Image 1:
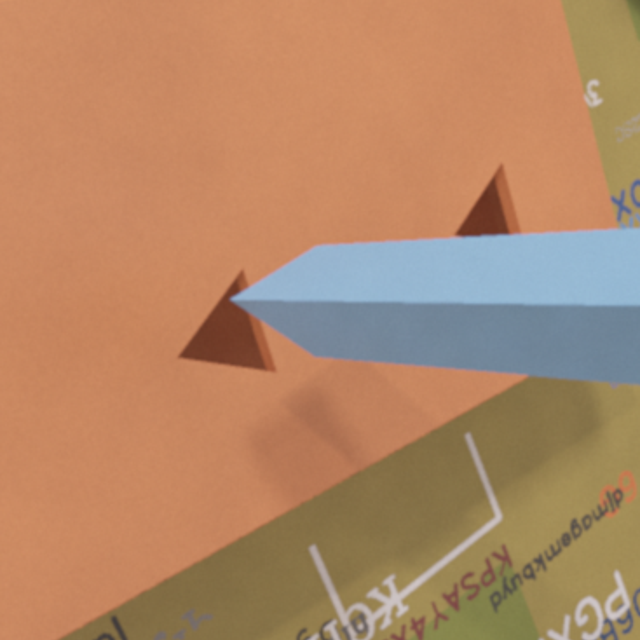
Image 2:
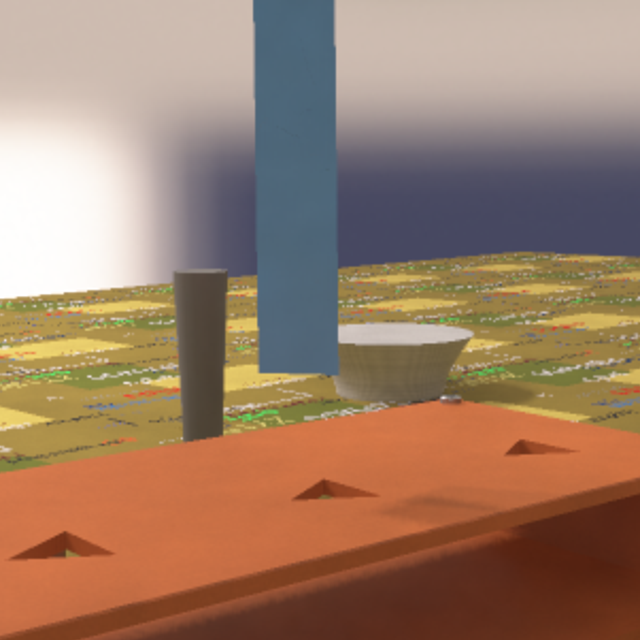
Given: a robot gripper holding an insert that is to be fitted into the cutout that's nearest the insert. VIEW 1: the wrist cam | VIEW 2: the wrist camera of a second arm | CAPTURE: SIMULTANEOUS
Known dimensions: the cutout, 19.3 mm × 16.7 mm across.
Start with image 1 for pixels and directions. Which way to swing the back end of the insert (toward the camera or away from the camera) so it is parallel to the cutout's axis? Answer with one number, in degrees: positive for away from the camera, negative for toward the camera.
0

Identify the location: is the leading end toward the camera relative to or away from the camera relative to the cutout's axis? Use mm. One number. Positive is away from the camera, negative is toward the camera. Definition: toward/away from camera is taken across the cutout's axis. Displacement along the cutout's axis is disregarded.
-4.3

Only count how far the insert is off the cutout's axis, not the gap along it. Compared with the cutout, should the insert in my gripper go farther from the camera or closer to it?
It should go farther from the camera.

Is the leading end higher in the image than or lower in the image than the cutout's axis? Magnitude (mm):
Higher, 5.4 mm

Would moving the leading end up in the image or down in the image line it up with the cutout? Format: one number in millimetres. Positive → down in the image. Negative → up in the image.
5.4

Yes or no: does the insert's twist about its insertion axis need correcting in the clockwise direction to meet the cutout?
No

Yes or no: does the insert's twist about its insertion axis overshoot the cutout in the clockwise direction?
Yes

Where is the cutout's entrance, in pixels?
(233, 332)

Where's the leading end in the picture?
(288, 300)

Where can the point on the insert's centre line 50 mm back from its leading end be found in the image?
(512, 304)

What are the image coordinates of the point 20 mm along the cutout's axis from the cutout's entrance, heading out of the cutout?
(295, 336)

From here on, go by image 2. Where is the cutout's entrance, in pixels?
(332, 491)

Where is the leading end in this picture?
(303, 370)

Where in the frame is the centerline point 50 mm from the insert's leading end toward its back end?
(300, 130)

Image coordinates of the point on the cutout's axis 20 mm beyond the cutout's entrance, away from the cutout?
(331, 395)

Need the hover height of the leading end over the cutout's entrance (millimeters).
24.6 mm

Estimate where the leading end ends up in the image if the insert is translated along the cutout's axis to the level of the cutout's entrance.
(305, 486)

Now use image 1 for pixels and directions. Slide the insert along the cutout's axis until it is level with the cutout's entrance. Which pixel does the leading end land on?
(211, 299)

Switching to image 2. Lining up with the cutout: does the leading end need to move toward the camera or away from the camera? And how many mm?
Toward, 4.0 mm

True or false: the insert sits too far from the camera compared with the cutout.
True
